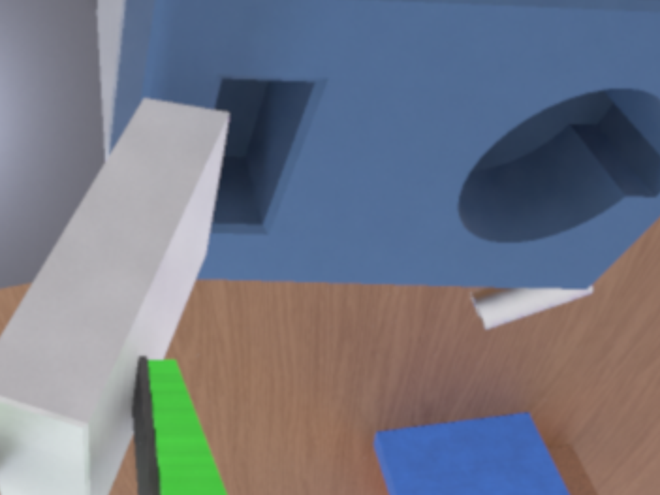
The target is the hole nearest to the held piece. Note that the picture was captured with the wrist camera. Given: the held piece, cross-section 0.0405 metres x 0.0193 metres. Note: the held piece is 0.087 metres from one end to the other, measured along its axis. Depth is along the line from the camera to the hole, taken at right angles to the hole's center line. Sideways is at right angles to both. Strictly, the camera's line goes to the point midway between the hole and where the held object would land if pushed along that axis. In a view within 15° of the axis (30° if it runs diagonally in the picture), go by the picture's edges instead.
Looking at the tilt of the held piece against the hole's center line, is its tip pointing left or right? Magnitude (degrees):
20.9° right
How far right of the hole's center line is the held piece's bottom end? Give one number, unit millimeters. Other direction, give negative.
-17
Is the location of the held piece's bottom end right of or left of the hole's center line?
Left
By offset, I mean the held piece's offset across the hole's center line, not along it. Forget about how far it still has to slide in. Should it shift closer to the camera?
No
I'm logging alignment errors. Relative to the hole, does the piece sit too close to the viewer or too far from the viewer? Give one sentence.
It sits too close to the viewer.
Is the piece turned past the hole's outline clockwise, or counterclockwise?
counterclockwise
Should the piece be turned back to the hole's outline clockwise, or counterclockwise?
clockwise
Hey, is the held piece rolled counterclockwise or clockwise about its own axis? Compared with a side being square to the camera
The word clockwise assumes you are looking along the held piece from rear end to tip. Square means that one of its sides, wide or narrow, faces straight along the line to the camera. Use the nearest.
Counterclockwise
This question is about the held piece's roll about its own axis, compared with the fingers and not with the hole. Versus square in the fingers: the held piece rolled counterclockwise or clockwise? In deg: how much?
2.9° counterclockwise
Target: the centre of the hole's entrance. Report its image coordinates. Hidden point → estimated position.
(245, 163)
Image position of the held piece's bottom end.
(178, 181)
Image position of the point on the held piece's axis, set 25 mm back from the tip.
(146, 246)
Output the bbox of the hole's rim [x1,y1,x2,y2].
[187, 82, 317, 229]
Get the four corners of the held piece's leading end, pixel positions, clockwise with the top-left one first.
(147, 99), (227, 113), (204, 250), (139, 235)
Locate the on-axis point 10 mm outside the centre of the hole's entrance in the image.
(252, 188)
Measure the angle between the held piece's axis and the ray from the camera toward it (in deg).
38.0
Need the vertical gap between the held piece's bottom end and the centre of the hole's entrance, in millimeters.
13
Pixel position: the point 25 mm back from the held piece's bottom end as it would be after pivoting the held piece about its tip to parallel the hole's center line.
(189, 252)
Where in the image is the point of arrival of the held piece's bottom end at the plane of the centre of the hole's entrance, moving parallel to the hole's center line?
(173, 148)
